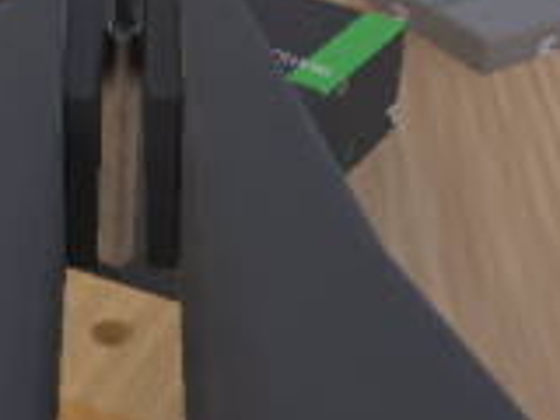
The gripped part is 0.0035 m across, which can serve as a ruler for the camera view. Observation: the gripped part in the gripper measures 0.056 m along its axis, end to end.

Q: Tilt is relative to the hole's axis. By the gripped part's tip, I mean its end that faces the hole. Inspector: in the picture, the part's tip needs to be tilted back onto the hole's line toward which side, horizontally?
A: Right

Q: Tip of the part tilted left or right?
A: Left

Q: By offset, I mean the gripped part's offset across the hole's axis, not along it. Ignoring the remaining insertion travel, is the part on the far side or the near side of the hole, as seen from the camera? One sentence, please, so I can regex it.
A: It is on the near side.

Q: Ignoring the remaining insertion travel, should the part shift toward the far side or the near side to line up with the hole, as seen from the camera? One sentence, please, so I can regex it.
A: It should shift toward the far side.
